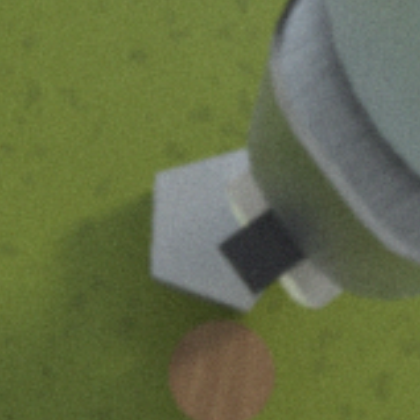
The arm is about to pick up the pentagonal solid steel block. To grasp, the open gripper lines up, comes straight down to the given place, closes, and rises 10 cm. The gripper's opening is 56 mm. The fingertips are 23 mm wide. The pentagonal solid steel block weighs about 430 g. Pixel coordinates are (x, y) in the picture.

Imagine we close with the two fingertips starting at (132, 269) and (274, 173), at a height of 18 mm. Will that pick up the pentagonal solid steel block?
Yes
